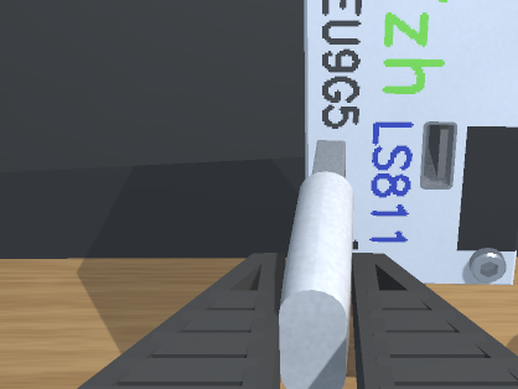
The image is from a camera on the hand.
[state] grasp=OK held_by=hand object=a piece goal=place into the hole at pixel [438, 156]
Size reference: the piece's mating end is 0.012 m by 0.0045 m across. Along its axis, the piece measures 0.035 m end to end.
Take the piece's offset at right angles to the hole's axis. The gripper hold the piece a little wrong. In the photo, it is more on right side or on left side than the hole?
Left side
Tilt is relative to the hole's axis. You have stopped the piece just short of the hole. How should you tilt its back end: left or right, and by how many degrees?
Right, 3°
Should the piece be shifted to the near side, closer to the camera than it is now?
No
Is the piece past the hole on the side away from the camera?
No
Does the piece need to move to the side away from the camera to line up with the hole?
Yes
